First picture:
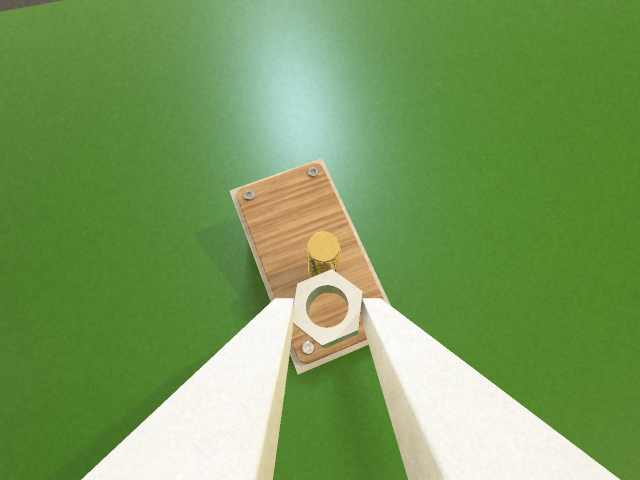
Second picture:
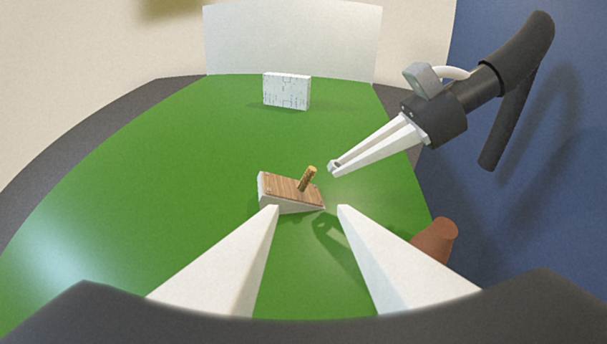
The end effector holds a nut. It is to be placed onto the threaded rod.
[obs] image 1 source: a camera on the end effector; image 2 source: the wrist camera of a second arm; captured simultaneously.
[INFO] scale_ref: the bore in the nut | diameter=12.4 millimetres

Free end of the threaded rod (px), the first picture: (323, 246)
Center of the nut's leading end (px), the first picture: (329, 312)
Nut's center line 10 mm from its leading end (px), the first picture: (327, 306)
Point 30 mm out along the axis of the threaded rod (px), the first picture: (325, 212)
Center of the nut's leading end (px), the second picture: (334, 171)
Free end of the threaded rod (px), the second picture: (312, 168)
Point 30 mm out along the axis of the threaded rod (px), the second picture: (324, 148)
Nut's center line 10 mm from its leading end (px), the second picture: (338, 165)
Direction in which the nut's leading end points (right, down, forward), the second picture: [-0.43, 0.72, 0.55]
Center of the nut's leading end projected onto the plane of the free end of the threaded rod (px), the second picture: (330, 176)
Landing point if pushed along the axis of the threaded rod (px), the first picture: (328, 317)

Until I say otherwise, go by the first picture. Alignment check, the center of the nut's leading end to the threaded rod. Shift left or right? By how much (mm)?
Left, 1 mm

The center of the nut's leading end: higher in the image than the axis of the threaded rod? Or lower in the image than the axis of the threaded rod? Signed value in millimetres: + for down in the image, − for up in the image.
25

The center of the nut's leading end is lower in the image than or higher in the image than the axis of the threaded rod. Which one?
Lower

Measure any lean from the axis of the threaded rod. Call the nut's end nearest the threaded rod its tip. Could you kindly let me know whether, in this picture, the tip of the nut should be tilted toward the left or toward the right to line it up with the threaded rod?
The tip should be tilted toward the left.

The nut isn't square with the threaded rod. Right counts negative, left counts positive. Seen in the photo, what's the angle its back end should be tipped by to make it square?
-5°
